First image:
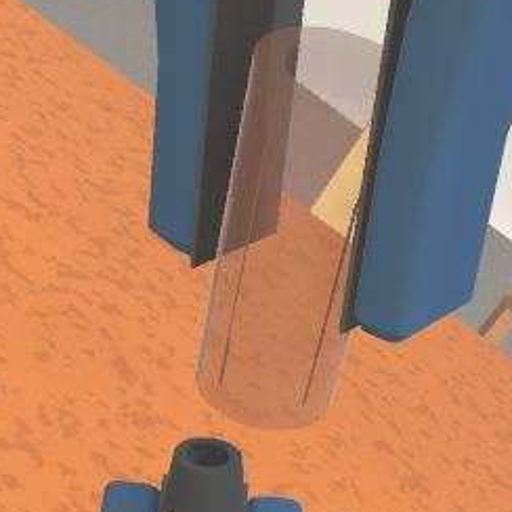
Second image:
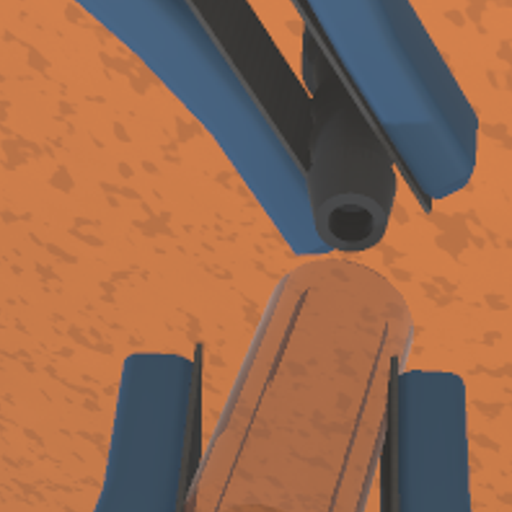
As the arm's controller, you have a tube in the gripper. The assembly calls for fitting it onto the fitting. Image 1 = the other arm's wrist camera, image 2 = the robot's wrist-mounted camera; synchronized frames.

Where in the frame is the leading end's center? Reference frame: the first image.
(263, 384)
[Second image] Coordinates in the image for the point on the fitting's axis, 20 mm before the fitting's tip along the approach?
(347, 353)
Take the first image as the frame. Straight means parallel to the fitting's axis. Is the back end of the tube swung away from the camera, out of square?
No
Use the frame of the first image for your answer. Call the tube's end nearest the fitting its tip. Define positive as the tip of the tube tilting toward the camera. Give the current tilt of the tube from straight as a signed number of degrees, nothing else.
-11
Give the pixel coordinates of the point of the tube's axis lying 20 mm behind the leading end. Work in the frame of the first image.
(300, 226)
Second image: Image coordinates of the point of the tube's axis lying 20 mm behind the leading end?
(300, 437)
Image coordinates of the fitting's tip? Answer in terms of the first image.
(208, 455)
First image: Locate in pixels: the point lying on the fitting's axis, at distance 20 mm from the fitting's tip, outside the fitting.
(225, 278)
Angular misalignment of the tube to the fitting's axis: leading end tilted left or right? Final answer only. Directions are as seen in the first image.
left
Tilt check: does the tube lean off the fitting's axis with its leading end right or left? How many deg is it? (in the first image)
left, 5°
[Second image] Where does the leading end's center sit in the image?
(340, 322)
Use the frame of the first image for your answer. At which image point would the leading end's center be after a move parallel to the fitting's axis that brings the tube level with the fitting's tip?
(258, 428)
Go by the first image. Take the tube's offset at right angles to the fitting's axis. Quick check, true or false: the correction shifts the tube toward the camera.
True
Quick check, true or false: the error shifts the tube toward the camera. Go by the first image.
False
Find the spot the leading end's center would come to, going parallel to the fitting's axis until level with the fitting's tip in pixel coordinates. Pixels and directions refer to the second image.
(341, 288)
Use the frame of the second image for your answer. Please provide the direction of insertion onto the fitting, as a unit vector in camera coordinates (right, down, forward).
[-0.04, -0.71, 0.70]
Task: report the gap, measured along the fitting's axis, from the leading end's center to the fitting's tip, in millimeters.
5 mm
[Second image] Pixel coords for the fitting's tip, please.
(350, 223)
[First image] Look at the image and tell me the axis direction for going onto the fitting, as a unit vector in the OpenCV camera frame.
[-0.14, 0.79, 0.60]
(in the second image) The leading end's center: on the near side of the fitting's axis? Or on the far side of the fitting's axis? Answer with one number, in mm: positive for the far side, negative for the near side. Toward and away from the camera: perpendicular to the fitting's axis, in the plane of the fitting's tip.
8
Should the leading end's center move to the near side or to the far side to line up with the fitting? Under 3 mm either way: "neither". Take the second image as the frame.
near side
